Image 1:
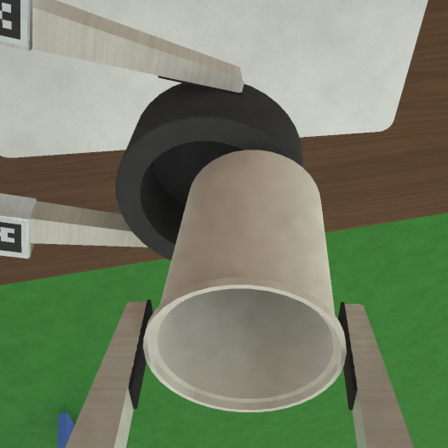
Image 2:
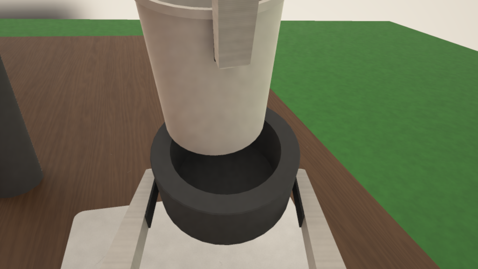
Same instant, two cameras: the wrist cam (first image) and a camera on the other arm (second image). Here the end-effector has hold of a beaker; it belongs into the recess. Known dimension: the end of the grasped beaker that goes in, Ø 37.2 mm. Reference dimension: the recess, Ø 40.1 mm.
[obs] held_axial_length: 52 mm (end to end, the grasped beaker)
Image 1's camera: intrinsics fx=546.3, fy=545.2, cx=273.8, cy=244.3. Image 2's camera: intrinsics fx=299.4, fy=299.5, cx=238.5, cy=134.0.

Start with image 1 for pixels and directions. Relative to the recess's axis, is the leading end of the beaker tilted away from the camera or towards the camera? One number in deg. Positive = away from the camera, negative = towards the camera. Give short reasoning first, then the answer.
If it were straight, the beaker would be seen about 37° from end-on
It's seen about 37° from end-on
Its tail end leans 37 - 37 = 0°
So: 0
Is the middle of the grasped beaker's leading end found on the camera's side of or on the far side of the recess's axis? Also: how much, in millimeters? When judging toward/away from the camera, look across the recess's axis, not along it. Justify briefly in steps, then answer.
Image 1: leading end at [254, 207], recess at [210, 202]
Image 2: leading end at [215, 116], recess at [225, 145]
Let g be the gap along the axis, d the offset away from image 1's camera, and s the offset to the right in image 1
s ≈ 12.5 mm
In image 1 it looks -0.9 mm out along the axis: 0.6 g + 0.8 d - 0.05 s = -0.9
In image 2 it looks -4.0 mm across the axis (right is positive): 0.99 d - 0.12 s = -4.0
Solving: g = 2.9 mm, d = -2.5 mm
So: 2.5 mm to the camera's side
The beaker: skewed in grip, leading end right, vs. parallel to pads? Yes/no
yes
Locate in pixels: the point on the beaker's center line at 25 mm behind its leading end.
[250, 268]
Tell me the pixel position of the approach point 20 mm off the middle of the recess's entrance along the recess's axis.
[202, 248]
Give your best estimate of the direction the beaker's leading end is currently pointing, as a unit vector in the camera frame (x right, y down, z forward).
[0.01, -0.65, 0.76]
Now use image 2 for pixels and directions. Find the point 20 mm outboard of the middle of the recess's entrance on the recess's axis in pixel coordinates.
[225, 105]
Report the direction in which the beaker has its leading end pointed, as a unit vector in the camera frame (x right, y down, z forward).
[-0.03, 0.66, 0.75]
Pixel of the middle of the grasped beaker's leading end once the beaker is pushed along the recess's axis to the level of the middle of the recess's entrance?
[215, 122]
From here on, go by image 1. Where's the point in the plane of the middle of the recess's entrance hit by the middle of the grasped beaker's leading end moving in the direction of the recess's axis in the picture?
[255, 201]
